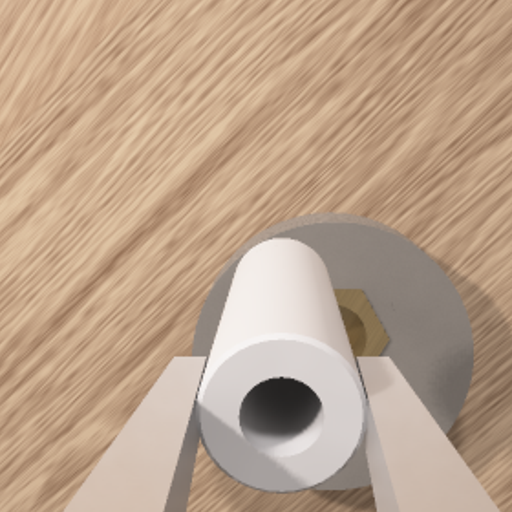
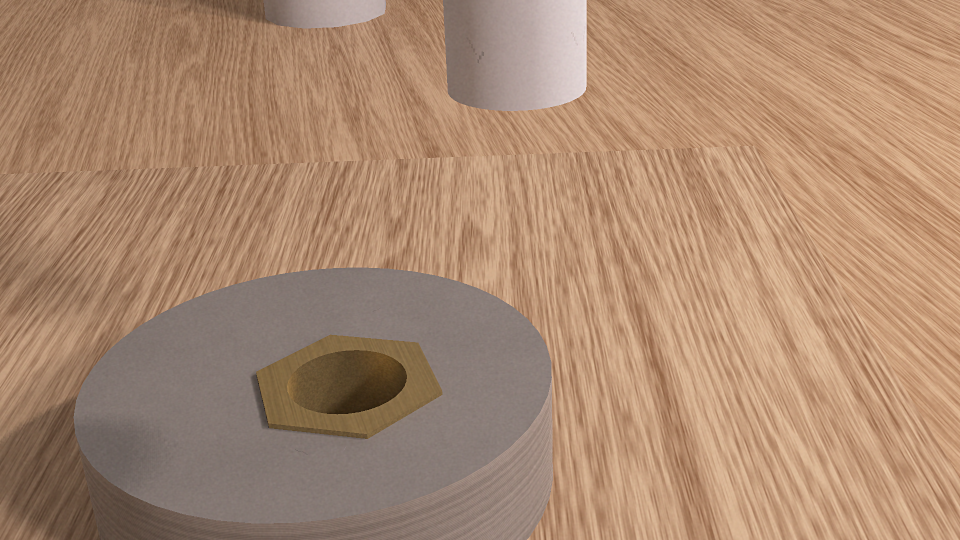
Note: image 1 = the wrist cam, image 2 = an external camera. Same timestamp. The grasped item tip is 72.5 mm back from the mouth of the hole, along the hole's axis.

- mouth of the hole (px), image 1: (331, 338)
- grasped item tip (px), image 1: (281, 285)
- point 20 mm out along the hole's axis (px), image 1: (334, 355)
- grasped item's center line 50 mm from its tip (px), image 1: (281, 337)
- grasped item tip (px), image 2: (516, 88)
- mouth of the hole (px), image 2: (347, 380)
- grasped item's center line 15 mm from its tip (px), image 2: (514, 11)
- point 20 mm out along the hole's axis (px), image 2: (339, 304)
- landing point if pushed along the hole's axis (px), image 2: (524, 402)
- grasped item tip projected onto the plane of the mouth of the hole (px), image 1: (281, 243)

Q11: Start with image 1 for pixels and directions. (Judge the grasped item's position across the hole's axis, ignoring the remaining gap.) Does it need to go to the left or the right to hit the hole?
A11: right

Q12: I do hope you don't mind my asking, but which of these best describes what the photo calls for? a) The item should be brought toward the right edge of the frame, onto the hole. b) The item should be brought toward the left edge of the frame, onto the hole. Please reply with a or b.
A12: a

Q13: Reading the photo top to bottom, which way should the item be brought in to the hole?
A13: Toward the bottom

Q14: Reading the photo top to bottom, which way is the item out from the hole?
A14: Toward the top
